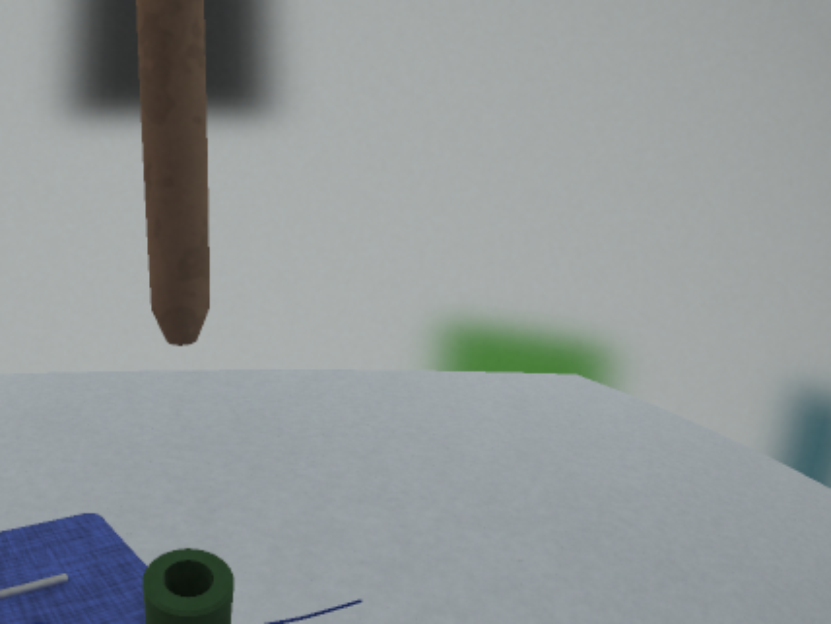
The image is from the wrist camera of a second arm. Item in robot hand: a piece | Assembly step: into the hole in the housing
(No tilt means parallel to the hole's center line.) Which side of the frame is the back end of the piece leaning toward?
Left
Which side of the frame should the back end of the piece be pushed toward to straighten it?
Right
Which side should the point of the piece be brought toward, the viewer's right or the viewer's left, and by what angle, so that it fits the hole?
The viewer's left, 2°
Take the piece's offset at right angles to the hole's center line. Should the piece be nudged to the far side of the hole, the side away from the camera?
No
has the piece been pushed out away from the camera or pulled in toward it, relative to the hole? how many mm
pushed out away from the camera, 2 mm
